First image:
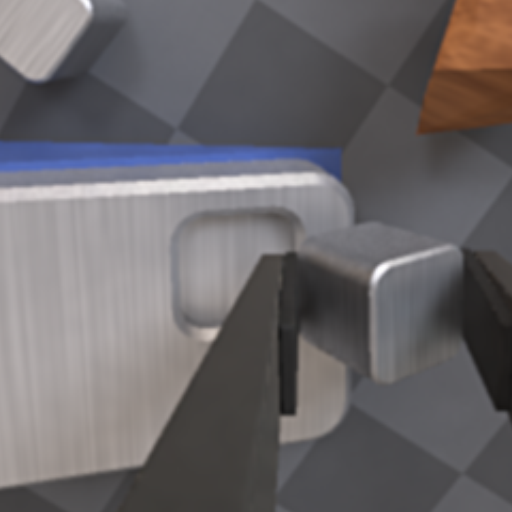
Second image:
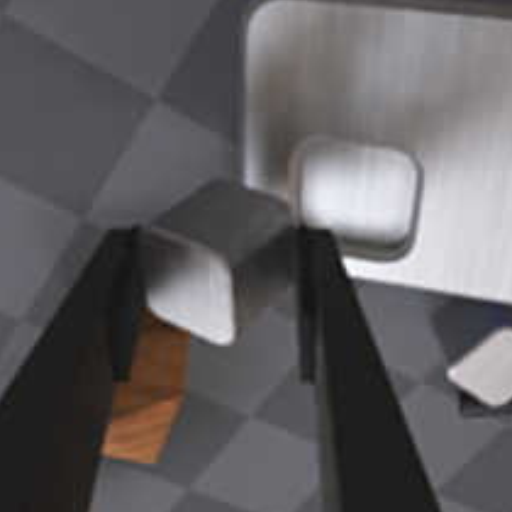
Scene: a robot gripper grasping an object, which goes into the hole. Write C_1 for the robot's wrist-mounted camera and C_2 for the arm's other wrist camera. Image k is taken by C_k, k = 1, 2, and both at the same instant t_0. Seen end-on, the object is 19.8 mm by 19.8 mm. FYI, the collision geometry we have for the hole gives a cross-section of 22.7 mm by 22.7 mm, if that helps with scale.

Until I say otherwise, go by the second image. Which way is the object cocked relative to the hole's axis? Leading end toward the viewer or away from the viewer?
Toward

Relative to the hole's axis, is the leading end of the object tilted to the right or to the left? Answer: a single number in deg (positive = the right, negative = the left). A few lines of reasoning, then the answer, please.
Leading end at (253, 232)
20 mm back along its center line: (185, 286)
If it were straight, that would be at (221, 293)
The difference has a component of 36.8 px to the left
At about 5.95 px/mm, that's 36.8 / 5.95 = 6.2 mm
Its rear end leans asin(6.2 / 20) = 18° that way, so its leading end points to the right
Answer: 18

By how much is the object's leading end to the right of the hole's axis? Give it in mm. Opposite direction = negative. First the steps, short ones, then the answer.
Leading end at (253, 232), hole at (352, 202)
Gap along the axis ≈ 13.2 mm
Pushed straight in, it lands at (271, 199)
Its miss has a component of 74.9 px to the left
Scale that way ≈ 5.08 px/mm
Offset = 74.9 / 5.08 = 14.7 mm
Answer: -14.7

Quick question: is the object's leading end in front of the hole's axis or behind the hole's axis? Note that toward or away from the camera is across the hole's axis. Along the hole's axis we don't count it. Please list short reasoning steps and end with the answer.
The second image: leading end at (253, 232), hole at (352, 202)
The first image: leading end at (342, 280), hole at (240, 274)
Let g be the gap along the axis, d the offset away from the second image's camera, and s the offset to the right in the second image
s ≈ -14.8 mm
In the second image it looks 11.4 mm out along the axis: 0.5 g + 0.86 d + 0.08 s = 11.4
In the first image it looks 9.1 mm out along the axis: 0.38 g - 0.7 d - 0.61 s = 9.1
Solving: g = 13.1 mm, d = 7.0 mm
Answer: Behind

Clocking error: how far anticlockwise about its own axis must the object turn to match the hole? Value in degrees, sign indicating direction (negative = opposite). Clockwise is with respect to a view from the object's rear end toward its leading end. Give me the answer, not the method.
-1
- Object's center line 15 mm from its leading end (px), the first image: (398, 304)
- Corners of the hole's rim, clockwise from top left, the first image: (178, 221), (298, 213), (297, 322), (182, 335)
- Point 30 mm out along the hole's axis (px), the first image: (273, 342)
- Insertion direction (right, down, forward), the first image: [-0.27, -0.21, 0.94]
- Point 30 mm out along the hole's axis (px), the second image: (321, 288)
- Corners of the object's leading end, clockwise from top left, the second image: (211, 175), (295, 203), (295, 288), (217, 257)
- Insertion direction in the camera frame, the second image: [0.26, -0.54, 0.80]
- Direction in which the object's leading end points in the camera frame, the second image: [0.57, -0.49, 0.66]
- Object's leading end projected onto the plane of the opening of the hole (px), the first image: (321, 257)
